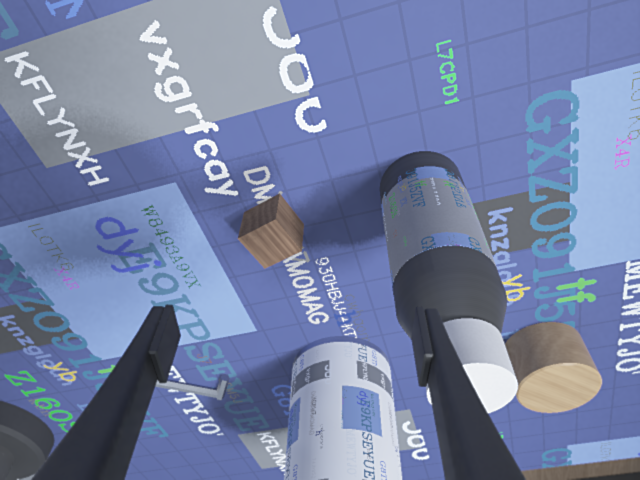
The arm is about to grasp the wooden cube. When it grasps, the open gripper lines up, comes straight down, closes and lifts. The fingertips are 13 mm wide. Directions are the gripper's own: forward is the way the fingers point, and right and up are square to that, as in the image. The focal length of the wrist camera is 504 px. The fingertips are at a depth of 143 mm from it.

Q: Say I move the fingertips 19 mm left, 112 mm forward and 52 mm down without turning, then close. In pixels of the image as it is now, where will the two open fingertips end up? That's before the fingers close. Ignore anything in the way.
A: (211, 228) and (339, 229)

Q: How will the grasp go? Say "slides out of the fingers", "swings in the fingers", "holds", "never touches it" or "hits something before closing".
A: holds

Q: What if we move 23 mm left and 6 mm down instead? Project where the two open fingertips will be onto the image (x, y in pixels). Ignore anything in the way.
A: (102, 333) and (330, 335)

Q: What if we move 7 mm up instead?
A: (173, 303) and (415, 305)

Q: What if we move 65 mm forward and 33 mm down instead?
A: (228, 259) and (385, 260)

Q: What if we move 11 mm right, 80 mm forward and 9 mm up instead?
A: (248, 155) and (417, 156)
